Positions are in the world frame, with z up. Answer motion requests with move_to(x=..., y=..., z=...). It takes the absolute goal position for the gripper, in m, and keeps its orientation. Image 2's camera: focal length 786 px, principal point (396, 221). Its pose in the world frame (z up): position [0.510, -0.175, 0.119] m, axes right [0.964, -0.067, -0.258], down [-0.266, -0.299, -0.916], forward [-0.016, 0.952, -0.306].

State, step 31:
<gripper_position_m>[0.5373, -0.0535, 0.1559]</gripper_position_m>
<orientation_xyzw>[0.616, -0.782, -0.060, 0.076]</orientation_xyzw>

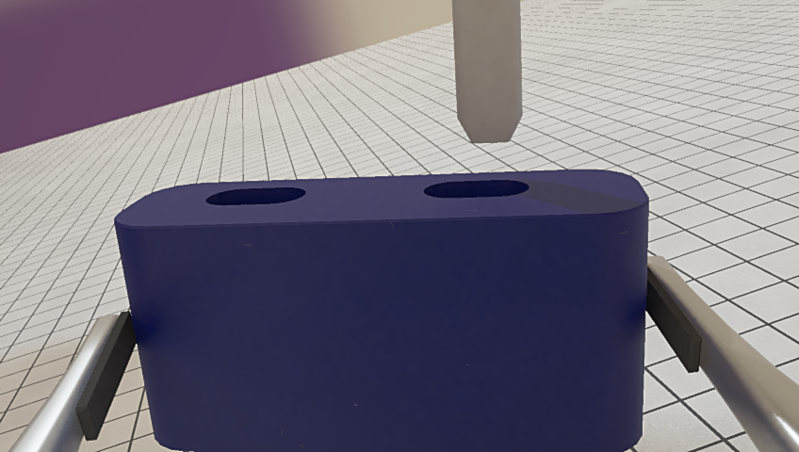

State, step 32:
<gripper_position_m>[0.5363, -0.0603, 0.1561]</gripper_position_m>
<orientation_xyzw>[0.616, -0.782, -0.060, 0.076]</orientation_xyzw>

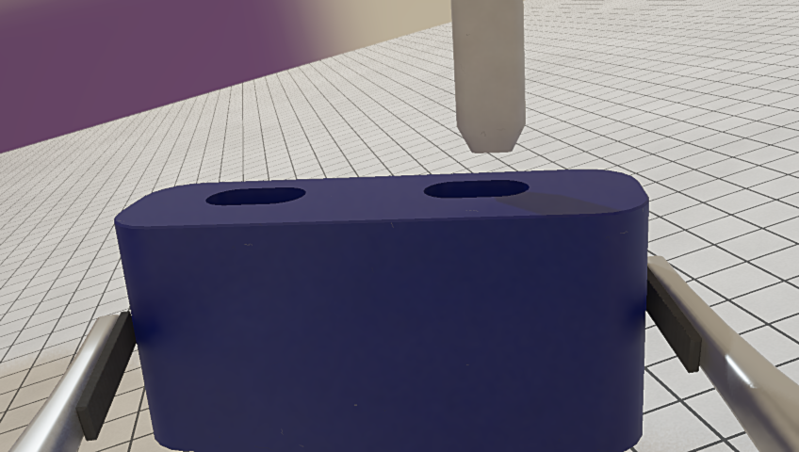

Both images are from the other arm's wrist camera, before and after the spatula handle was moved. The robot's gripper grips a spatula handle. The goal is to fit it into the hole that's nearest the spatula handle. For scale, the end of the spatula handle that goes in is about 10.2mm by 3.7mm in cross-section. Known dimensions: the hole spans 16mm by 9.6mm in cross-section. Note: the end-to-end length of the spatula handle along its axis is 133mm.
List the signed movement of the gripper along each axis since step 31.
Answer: [-0.0010, -0.0068, 0.0002]

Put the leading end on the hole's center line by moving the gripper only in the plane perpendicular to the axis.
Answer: move_to(x=0.5338, y=-0.0598, z=0.1566)
